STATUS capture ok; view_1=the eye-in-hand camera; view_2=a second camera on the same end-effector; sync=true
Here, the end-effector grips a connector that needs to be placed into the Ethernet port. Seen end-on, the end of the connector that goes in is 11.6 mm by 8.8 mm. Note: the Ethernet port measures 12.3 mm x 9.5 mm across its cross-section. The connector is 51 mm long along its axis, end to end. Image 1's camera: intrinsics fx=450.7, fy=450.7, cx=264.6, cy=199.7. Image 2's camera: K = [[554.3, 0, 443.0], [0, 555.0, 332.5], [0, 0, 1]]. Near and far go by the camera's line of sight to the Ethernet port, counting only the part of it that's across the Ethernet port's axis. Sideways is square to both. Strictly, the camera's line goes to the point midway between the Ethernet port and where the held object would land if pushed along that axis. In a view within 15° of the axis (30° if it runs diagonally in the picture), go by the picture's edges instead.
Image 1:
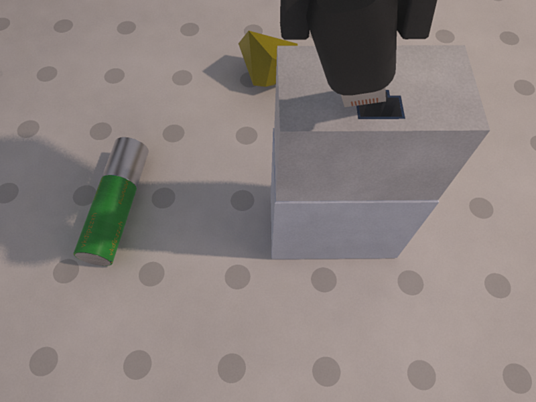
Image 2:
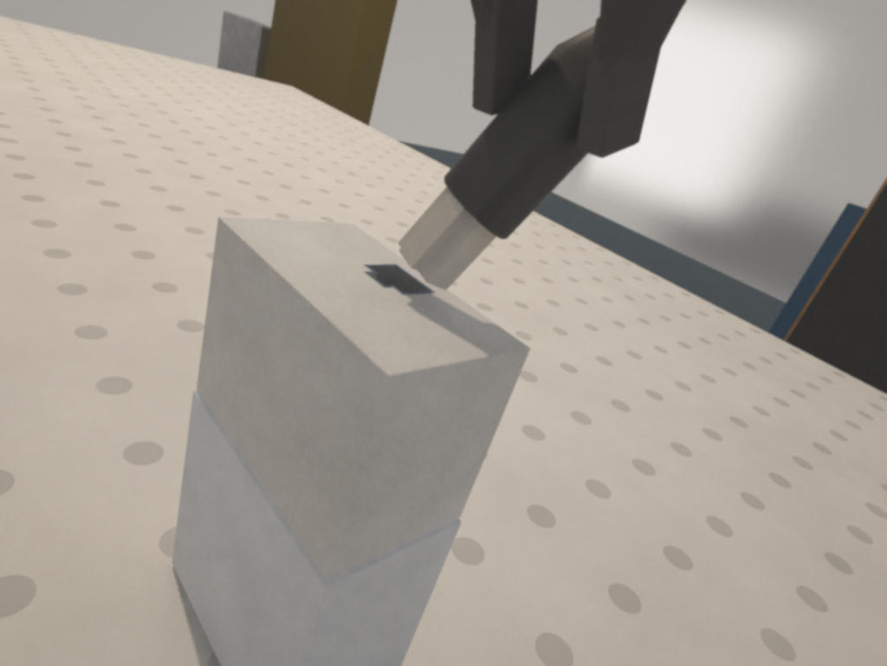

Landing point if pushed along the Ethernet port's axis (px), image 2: (414, 291)
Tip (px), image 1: (364, 93)
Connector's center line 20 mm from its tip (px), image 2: (491, 189)
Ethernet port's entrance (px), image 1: (379, 107)
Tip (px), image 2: (421, 267)
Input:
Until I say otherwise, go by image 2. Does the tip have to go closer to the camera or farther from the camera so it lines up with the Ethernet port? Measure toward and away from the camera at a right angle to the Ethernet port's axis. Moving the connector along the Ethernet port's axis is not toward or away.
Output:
Farther
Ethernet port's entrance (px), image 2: (399, 278)
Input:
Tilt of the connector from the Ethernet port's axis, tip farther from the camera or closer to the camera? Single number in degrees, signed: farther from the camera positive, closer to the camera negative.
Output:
-1
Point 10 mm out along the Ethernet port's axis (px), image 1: (388, 83)
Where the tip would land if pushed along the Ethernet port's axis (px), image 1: (360, 105)
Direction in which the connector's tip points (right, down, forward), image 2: [-0.66, 0.68, 0.32]
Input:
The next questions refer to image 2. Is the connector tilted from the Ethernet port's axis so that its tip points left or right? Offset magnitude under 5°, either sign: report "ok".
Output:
Left
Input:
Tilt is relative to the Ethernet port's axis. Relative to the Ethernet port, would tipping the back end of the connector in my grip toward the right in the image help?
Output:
No
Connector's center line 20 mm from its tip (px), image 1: (359, 63)
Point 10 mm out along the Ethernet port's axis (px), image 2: (412, 233)
